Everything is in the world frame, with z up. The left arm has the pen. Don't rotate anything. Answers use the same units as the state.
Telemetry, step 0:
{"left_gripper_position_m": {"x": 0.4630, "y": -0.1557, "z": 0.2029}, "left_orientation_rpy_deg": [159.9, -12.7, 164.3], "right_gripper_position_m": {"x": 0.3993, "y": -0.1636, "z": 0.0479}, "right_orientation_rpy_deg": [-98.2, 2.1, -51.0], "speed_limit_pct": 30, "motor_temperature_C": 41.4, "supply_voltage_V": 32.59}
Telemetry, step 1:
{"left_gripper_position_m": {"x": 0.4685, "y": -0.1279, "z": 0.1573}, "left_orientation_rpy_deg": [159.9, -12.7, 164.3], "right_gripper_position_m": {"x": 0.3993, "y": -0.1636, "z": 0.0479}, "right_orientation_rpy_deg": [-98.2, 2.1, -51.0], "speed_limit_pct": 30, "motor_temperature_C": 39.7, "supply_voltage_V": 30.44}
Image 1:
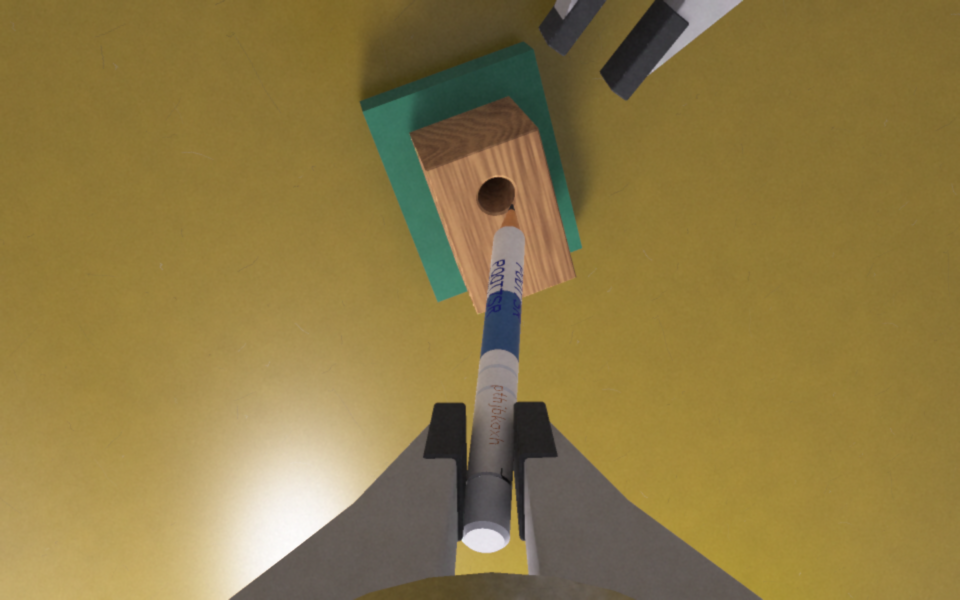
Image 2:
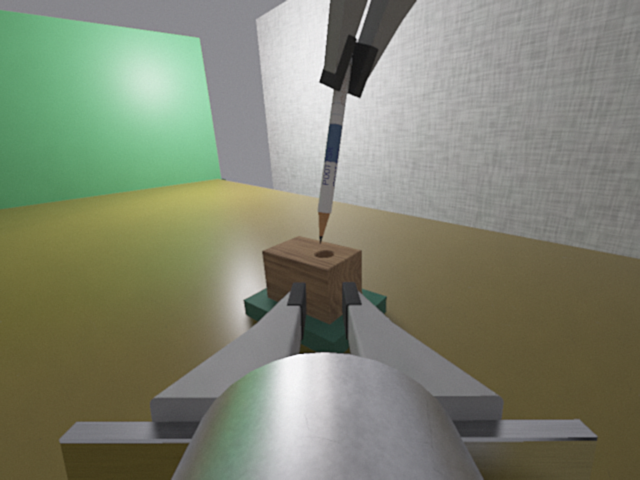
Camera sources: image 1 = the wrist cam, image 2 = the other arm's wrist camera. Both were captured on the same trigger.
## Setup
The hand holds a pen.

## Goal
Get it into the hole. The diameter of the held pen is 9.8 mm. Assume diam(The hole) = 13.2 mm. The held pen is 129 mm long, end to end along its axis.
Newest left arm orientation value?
[159.9, -12.7, 164.3]
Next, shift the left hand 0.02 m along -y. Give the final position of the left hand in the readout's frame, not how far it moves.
{"x": 0.4685, "y": -0.1479, "z": 0.1573}
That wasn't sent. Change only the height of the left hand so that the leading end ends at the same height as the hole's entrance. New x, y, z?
{"x": 0.4685, "y": -0.1279, "z": 0.1489}
